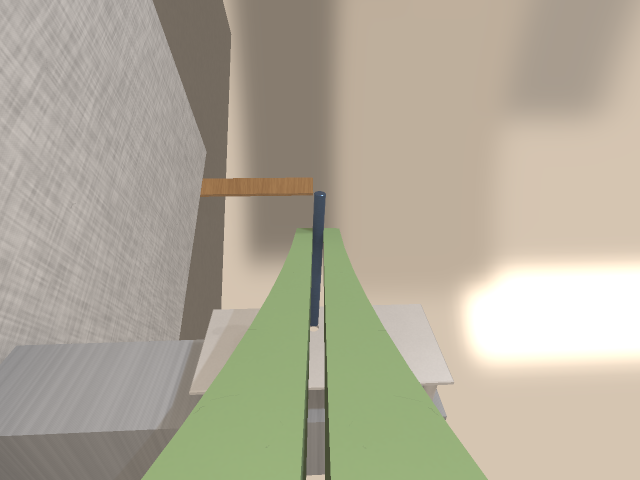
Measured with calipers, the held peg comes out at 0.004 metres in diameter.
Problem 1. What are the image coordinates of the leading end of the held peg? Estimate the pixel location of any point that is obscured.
(313,323)
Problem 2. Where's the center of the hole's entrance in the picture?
(313,327)
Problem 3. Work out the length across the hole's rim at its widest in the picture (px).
11 px
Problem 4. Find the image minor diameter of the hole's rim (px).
8 px
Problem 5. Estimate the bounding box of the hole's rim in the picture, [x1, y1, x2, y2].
[308, 323, 318, 331]
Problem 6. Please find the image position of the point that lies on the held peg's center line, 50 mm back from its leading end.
(318,216)
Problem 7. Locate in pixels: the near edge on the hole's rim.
(313,331)
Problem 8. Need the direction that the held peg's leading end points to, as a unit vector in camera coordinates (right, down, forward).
[-0.05, 0.87, 0.49]
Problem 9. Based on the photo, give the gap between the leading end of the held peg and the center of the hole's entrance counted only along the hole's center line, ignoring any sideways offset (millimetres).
2.4 mm
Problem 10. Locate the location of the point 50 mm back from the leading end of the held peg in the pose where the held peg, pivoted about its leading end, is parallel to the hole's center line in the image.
(313,219)
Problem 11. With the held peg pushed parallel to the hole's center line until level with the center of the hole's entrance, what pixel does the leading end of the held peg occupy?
(313,327)
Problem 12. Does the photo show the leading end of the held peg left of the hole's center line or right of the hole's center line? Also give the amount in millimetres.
0.0 mm
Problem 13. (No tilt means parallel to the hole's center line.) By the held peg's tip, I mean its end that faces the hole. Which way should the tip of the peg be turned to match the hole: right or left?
Right
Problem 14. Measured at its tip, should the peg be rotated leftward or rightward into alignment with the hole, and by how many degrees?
Rightward, 2°
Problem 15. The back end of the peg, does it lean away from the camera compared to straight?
Yes
